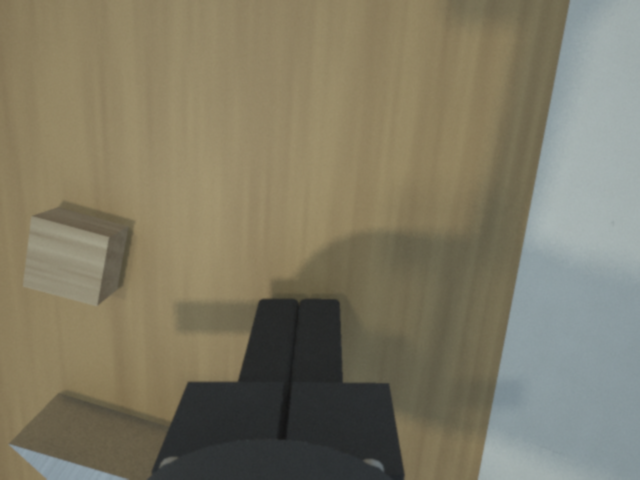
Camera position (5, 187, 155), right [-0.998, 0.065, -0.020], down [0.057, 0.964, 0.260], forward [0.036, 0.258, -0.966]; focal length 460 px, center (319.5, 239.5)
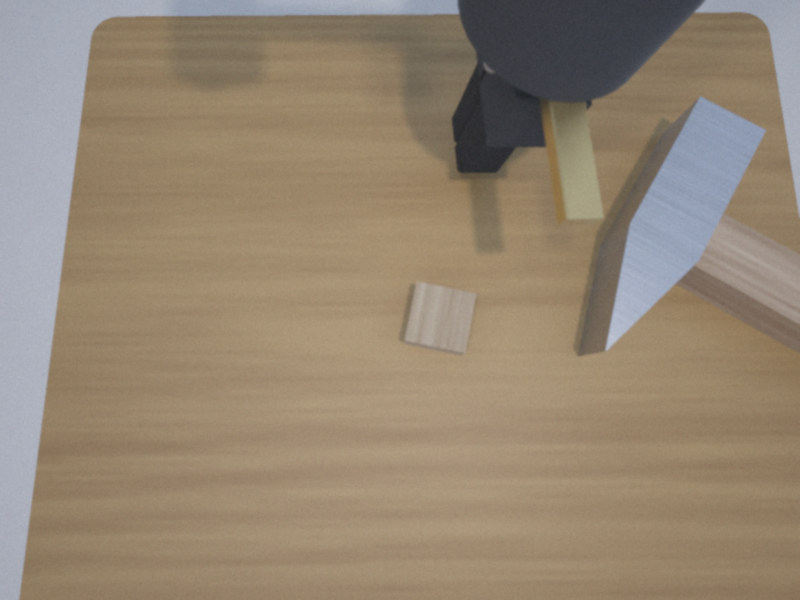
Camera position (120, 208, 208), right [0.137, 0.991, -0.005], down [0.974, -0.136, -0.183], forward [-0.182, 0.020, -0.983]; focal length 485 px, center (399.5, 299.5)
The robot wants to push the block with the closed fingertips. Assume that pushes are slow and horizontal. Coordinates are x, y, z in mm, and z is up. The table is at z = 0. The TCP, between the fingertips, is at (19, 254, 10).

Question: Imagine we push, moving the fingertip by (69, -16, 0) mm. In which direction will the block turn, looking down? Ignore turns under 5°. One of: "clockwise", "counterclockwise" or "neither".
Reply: clockwise
